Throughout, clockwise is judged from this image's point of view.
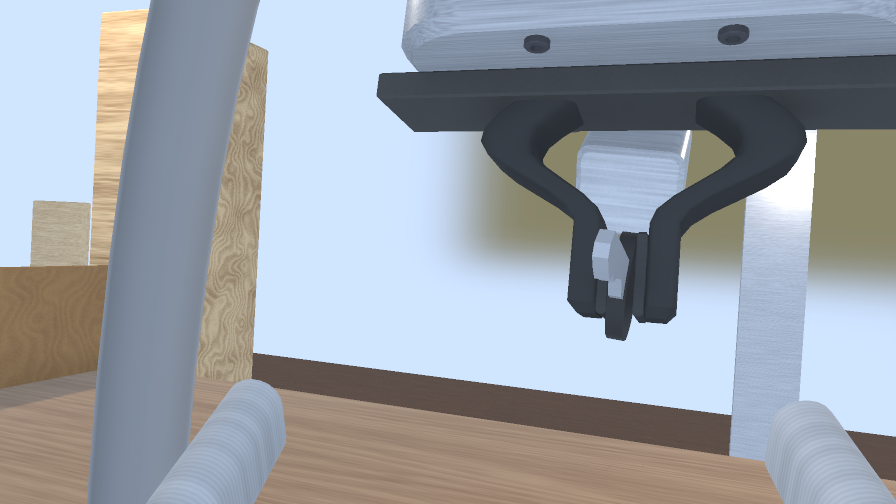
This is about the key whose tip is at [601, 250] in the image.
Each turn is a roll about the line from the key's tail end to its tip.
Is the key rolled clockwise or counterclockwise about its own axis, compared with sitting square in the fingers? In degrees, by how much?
5° clockwise
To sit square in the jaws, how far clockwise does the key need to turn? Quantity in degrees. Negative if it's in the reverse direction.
-5
